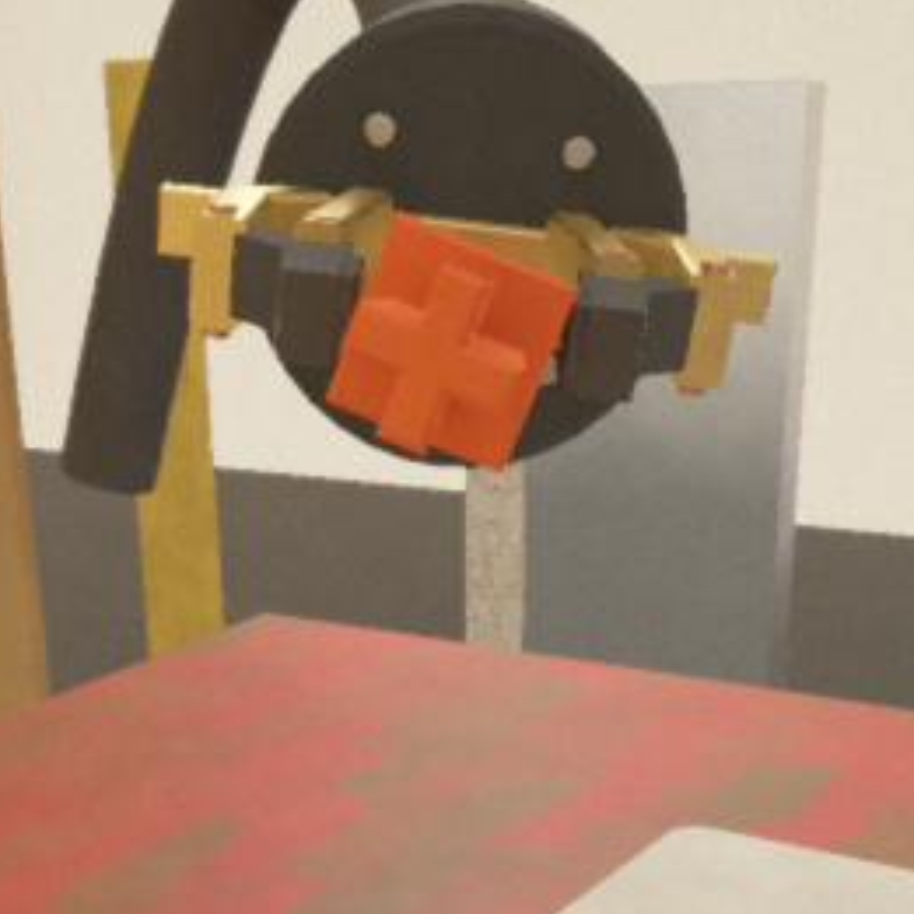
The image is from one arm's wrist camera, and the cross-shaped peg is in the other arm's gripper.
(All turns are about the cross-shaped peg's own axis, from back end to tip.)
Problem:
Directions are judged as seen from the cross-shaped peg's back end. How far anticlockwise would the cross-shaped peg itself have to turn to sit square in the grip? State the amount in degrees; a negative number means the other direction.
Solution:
-15
